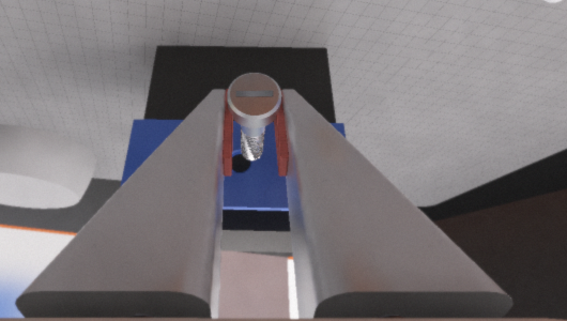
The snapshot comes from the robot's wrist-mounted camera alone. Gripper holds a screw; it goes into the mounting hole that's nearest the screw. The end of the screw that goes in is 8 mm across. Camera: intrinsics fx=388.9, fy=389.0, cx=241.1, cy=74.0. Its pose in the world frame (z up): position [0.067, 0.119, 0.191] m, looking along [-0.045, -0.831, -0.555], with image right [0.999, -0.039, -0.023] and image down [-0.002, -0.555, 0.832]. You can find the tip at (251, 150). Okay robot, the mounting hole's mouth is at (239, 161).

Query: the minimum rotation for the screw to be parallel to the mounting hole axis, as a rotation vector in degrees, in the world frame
[0, 0, 0]

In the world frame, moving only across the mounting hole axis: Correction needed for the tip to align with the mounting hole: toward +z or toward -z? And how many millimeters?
0.1 mm +z

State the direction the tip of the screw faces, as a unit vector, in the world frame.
[-0.03, -1.00, 0.00]

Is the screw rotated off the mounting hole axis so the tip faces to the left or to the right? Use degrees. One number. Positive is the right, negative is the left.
0

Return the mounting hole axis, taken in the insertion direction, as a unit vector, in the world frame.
[-0.03, -1.00, 0.00]

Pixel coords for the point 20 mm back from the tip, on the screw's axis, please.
(252, 126)

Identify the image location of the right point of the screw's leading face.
(262, 150)

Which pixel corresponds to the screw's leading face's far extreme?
(251, 140)

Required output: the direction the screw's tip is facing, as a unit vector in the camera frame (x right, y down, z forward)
[0.00, 0.55, 0.83]

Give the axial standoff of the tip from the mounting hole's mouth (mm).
10.3

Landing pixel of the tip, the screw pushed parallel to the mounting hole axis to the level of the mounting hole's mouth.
(251, 161)

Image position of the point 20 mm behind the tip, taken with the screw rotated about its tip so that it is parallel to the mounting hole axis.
(252, 126)

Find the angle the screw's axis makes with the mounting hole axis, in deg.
0
